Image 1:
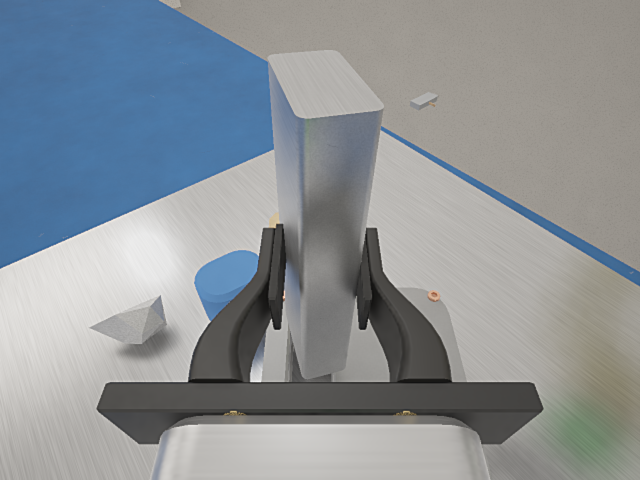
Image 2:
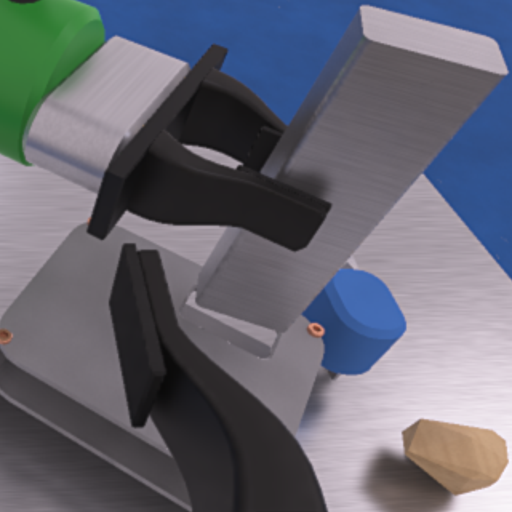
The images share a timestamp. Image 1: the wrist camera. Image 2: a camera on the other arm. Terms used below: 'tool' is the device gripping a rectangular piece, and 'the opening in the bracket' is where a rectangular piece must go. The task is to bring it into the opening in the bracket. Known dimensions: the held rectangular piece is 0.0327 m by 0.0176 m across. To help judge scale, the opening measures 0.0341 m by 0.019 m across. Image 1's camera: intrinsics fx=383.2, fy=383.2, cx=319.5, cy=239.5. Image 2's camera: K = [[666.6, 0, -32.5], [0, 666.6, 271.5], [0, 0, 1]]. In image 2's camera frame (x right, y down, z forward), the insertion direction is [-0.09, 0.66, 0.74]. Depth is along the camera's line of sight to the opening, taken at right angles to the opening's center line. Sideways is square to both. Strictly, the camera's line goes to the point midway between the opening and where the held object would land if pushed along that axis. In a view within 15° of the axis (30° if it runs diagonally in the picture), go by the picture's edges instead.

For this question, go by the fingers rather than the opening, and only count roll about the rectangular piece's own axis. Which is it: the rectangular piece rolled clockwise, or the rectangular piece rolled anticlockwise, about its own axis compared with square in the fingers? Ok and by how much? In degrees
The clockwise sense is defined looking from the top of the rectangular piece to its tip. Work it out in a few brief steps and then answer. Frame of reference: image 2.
Across its tip, its midline runs from [196, 287] to [287, 315]
Square in the fingers, that would run from [199, 278] to [285, 324]
So it's rolled about 16° anticlockwise
Final answer: anticlockwise, 16°

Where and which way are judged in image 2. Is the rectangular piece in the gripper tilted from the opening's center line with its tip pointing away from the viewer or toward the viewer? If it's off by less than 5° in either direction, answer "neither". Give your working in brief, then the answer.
If it were straight, the rectangular piece would be seen about 47° from end-on
It's seen about 46° from end-on
Its top leans 47 - 46 = 1° toward the viewer, so its tip points away from the viewer
Final answer: neither

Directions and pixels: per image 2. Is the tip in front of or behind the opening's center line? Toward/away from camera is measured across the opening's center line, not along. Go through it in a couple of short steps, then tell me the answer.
Image 2: tip at [241, 301], opening at [230, 320]
Image 1: tip at [314, 337], opening at [310, 351]
Let g be the gap along the axis, d the offset away from image 2's camera, and s the offset to the right in image 2
s ≈ -0.2 mm
In image 2 it looks 7.8 mm out along the axis: 0.71 g + 0.7 d = 7.8
In image 1 it looks 1.7 mm across the axis (right is positive): -0.99 d + 0.11 s = 1.7
Solving: g = 12.7 mm, d = -1.7 mm
Final answer: in front

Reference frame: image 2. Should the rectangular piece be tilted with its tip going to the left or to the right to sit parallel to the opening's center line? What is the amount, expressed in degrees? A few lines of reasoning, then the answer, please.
Tip at [241, 301]
50 mm back along its center line: [313, 202]
If it were straight, that would be at [306, 197]
The difference has a component of 8.7 px to the right
At about 3.57 px/mm, that's 8.7 / 3.57 = 2.4 mm
Its top leans asin(2.4 / 50) = 3° that way, so its tip points to the left
Final answer: right, 3°

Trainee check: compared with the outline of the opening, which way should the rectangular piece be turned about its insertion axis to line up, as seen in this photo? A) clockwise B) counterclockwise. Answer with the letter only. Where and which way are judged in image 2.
A

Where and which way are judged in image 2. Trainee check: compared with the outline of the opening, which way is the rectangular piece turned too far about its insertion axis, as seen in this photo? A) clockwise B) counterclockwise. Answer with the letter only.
B
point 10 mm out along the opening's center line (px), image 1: [310, 340]
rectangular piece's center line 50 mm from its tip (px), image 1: [316, 254]
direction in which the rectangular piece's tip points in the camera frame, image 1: [-0.02, 0.71, 0.71]
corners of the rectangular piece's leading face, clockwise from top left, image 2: [199, 269], [287, 297], [287, 334], [194, 305]
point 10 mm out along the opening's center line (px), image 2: [241, 303]
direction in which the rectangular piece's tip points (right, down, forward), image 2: [-0.11, 0.63, 0.77]
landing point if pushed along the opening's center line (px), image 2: [228, 322]
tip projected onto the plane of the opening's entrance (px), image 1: [314, 352]
